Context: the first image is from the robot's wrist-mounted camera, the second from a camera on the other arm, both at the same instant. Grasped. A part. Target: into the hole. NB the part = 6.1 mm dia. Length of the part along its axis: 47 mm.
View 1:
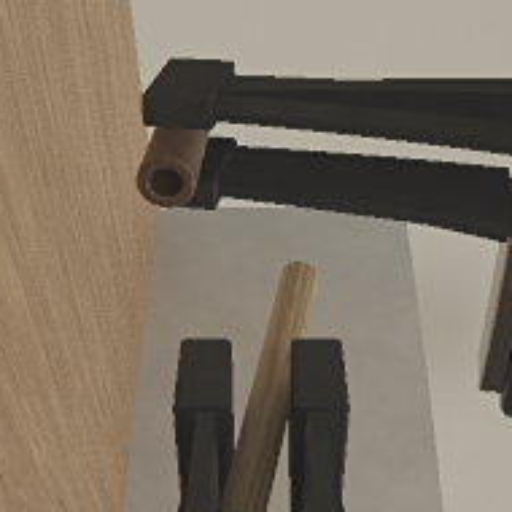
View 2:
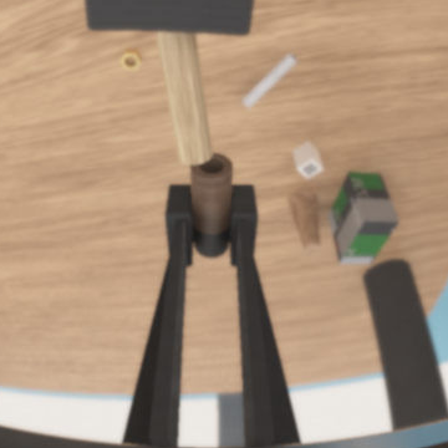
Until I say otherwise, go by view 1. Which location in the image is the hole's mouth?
(165, 183)
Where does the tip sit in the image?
(300, 275)
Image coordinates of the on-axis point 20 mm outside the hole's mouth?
(146, 242)
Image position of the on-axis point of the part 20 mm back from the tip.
(278, 366)
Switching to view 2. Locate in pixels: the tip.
(195, 155)
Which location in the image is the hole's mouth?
(211, 164)
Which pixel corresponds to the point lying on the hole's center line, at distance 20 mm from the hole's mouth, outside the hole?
(211, 98)
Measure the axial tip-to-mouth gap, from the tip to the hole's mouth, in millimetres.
24 mm
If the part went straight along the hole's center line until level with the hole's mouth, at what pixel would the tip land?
(198, 242)
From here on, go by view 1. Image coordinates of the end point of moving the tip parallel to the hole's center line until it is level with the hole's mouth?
(304, 200)
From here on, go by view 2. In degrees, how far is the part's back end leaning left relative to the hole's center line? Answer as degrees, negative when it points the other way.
7
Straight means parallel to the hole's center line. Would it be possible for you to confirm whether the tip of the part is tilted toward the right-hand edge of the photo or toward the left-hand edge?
It is tilted toward the right-hand edge.
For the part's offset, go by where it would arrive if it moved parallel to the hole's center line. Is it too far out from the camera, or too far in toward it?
Too far in toward the camera, 26 mm.
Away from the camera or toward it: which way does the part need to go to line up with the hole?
away
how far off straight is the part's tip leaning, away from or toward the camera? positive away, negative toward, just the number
-7°
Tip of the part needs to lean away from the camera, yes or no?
Yes
